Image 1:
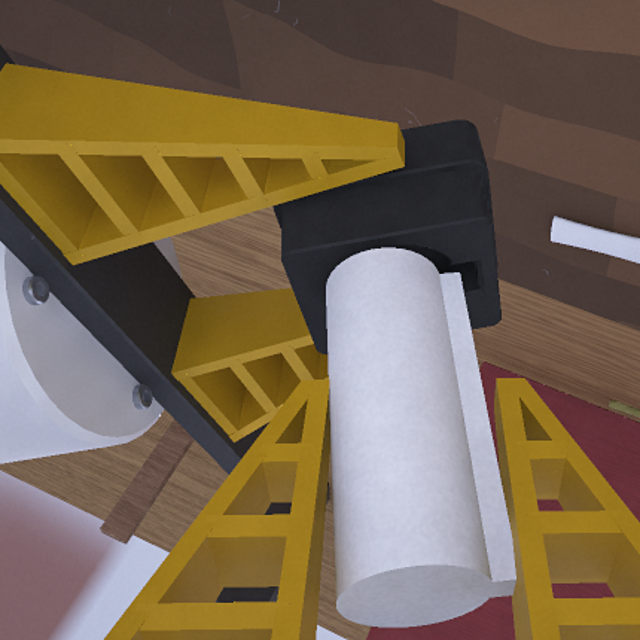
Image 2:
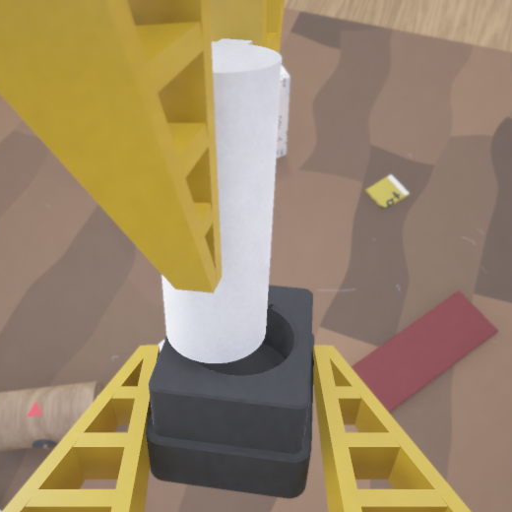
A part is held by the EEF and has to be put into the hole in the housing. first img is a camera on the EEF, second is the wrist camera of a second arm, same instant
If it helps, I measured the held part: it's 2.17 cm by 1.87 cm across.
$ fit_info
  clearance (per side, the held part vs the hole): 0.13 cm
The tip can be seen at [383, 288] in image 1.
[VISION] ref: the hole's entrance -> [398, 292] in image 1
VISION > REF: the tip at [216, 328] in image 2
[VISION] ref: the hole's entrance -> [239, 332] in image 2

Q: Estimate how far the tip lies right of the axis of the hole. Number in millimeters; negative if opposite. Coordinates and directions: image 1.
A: -2.4

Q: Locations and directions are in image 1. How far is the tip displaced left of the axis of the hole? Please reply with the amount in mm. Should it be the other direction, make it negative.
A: 2.4

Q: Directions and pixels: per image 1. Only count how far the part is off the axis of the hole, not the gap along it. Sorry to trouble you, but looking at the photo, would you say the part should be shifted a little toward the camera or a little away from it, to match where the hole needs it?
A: away

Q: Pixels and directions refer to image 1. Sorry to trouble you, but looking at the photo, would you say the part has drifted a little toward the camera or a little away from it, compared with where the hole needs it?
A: toward

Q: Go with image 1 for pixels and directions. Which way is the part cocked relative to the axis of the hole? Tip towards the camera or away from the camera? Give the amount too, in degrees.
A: Away, 0.2°

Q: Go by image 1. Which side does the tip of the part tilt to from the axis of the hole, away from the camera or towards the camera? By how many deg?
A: Away, 0.2°

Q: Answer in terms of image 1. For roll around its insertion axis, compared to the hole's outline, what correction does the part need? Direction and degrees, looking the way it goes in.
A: Counterclockwise 8.2°

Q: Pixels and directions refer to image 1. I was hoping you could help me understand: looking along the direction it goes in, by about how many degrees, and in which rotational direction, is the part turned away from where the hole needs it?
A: 8.2° clockwise

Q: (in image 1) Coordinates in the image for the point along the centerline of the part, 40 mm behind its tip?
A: [408, 525]

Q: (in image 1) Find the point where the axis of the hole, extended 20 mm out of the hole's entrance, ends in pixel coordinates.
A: [411, 393]

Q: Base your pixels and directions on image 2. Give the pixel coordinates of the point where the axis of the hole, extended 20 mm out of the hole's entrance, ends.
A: [241, 244]

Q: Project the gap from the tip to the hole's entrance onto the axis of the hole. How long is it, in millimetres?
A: 2.2 mm

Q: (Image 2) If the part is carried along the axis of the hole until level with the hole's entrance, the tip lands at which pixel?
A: [216, 336]

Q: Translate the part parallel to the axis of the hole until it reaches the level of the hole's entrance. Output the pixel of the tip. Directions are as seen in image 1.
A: [382, 278]
